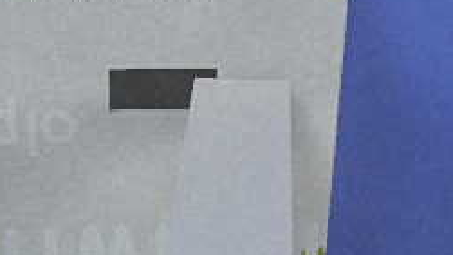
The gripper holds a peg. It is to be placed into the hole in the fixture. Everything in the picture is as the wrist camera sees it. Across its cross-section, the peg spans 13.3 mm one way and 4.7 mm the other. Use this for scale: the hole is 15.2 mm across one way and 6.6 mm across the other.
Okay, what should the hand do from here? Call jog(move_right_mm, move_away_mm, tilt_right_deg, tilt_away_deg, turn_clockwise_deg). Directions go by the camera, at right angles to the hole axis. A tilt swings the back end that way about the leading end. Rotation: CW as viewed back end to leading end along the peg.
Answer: jog(-10.9, -1.9, 6, 1, 0)
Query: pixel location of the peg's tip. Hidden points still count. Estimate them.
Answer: [241, 95]
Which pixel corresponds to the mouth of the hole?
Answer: [163, 91]
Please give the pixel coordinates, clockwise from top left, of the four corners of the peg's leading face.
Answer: [194, 77], [289, 80], [287, 112], [194, 109]
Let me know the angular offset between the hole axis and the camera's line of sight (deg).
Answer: 22
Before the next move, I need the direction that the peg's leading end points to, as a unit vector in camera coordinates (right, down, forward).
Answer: [0.07, -0.54, 0.84]
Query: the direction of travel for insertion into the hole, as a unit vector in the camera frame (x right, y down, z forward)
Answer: [-0.04, -0.54, 0.84]
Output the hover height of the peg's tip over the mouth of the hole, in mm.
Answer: 0.9
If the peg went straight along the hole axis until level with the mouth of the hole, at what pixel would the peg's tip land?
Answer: [240, 92]
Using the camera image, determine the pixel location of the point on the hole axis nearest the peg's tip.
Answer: [163, 94]
